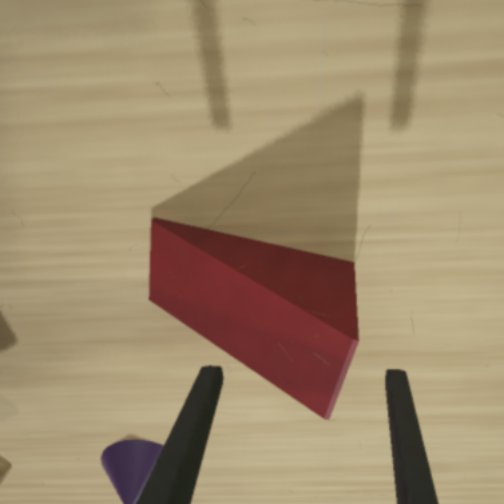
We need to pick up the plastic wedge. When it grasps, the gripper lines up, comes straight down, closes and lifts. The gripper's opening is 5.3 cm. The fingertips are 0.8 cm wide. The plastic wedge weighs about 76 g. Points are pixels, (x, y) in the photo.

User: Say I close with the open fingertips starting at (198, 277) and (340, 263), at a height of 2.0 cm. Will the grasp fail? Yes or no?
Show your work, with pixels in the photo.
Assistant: Way in: clear.
The fingers overlap it by 1.5 cm from their tips.
They meet a corner or a slope.
That's too steep for friction to hold.
Answer: Yes
